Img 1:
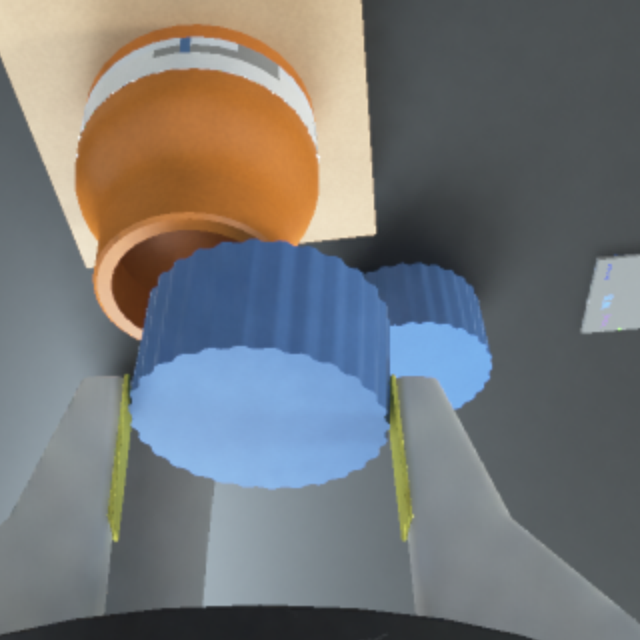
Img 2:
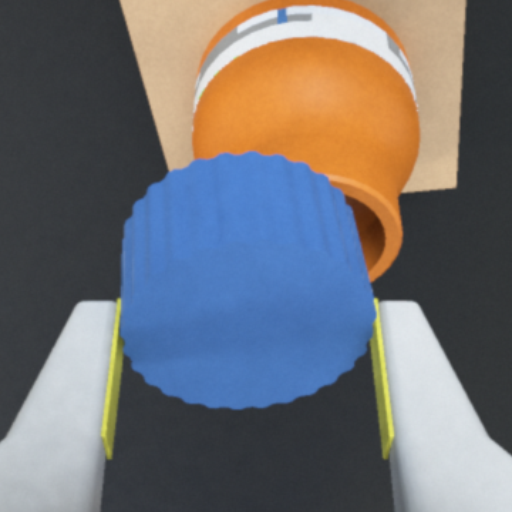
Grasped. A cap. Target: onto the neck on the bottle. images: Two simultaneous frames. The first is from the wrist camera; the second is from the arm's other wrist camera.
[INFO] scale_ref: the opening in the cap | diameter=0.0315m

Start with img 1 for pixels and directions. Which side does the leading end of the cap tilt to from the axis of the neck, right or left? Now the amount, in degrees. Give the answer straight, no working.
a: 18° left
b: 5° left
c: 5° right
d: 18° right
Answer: c
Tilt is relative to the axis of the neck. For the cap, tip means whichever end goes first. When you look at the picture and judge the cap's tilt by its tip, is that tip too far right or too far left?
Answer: The tip is too far right.
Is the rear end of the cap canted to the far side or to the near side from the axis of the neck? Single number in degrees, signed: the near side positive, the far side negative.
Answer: -4
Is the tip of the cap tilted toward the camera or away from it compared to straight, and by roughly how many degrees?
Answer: Toward the camera, 4°
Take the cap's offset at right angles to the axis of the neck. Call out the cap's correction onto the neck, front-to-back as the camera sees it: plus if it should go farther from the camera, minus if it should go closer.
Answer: -3.2 mm
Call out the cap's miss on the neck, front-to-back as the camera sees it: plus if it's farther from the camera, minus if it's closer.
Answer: +3.2 mm
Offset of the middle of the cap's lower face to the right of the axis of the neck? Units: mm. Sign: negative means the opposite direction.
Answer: 11.4
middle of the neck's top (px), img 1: (192, 291)
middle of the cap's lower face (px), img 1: (267, 323)
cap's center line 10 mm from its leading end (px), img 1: (262, 377)
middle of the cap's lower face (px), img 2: (239, 244)
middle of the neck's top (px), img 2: (309, 244)
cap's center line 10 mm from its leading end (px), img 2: (245, 291)
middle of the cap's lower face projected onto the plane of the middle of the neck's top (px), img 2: (240, 228)
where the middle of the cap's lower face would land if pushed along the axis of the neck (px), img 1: (267, 306)
